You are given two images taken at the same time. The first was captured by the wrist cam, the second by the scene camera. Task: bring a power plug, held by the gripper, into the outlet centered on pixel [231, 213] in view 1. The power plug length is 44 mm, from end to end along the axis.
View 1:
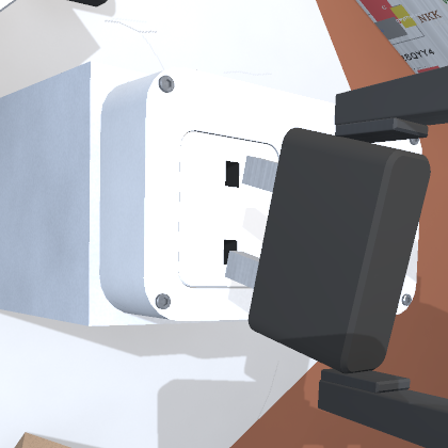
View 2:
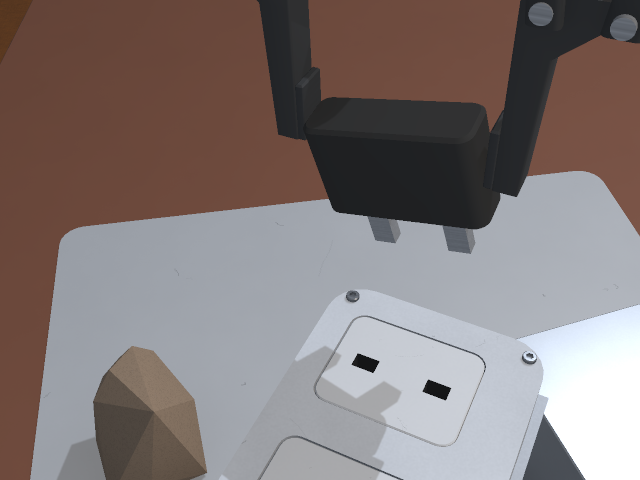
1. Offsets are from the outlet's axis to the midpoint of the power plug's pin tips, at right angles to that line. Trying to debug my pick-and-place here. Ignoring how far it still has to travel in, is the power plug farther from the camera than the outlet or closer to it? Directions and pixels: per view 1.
Closer
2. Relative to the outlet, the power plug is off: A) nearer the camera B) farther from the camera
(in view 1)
A
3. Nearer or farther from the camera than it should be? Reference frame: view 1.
nearer
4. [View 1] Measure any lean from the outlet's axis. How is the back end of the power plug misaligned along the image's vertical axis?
Tilted down
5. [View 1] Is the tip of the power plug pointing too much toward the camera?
Yes
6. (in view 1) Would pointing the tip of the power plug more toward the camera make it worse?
Yes
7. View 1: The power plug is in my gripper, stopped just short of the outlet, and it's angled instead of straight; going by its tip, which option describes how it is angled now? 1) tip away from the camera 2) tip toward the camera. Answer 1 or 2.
2
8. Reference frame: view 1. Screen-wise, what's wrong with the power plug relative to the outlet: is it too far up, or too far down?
It's too far down on the screen.
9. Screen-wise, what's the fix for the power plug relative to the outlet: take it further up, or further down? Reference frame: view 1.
Take it further up on the screen.
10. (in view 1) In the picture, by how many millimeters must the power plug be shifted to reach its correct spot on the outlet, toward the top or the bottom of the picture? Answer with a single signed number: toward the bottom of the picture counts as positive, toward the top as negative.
-1 mm
